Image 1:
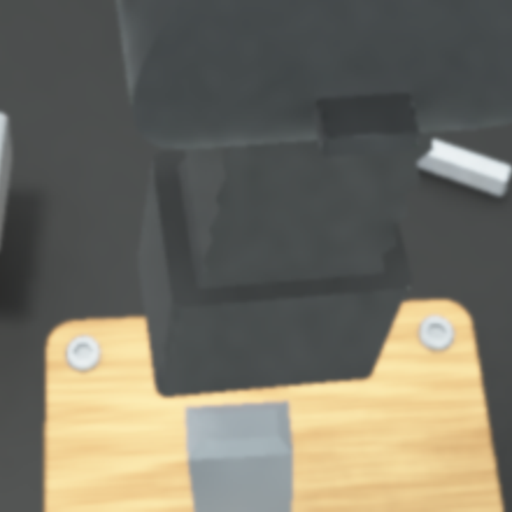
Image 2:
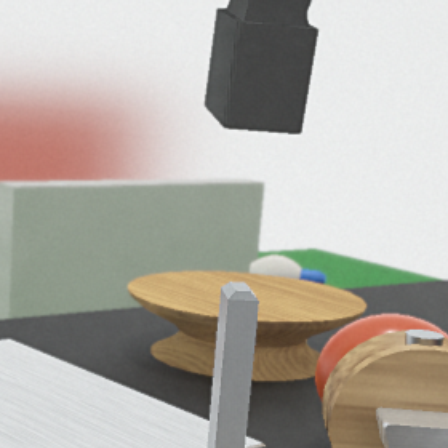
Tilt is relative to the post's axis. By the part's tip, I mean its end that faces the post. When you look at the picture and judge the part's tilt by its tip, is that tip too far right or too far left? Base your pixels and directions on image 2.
The tip is too far left.
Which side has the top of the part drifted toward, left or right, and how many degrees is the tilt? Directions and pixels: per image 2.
Right, 3.3°
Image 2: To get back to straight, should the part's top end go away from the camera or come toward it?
Away
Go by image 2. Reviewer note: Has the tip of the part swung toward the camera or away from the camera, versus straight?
The tip has swung 7.5° away from the camera.
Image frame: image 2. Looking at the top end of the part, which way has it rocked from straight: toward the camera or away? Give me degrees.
Toward the camera, 7.5°
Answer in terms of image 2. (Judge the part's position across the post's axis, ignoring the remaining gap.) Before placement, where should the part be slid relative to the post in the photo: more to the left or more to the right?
It should be slid more to the right.
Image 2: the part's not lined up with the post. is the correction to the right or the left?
to the right
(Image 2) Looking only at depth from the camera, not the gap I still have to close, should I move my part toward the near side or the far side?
Toward the far side.
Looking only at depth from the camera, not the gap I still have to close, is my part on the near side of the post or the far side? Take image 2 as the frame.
It's on the near side.
